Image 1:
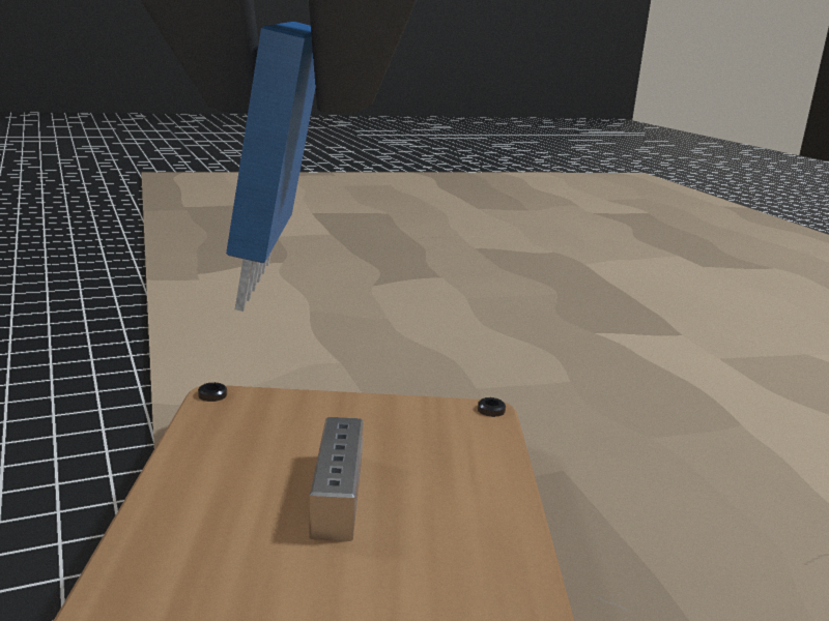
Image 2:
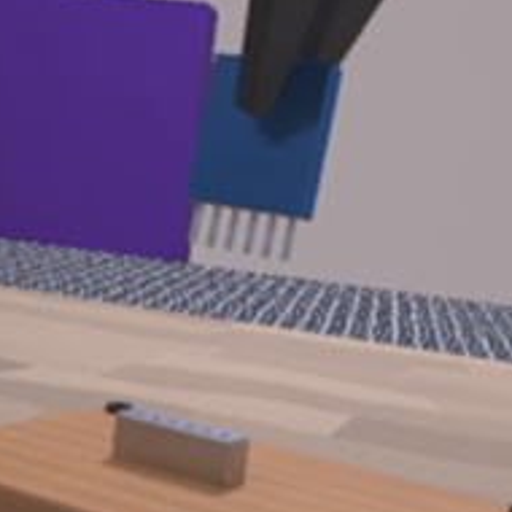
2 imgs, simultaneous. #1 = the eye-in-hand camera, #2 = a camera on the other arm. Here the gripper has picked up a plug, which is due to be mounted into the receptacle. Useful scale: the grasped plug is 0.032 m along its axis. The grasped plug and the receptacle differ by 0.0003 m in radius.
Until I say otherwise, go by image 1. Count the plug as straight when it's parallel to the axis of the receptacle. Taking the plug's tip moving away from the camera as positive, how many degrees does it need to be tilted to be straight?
-2°

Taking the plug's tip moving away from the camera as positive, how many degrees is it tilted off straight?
2°

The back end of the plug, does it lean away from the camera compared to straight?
No

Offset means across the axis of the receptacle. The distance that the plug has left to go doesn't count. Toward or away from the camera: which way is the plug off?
Toward the camera

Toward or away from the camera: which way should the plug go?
Away from the camera

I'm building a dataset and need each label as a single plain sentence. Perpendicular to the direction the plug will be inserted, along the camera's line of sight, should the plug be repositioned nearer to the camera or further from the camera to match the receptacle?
It should be repositioned further from the camera.

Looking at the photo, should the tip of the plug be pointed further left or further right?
It should be pointed further right.

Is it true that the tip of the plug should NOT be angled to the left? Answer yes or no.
yes

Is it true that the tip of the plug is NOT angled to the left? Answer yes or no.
no

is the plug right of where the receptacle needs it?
no
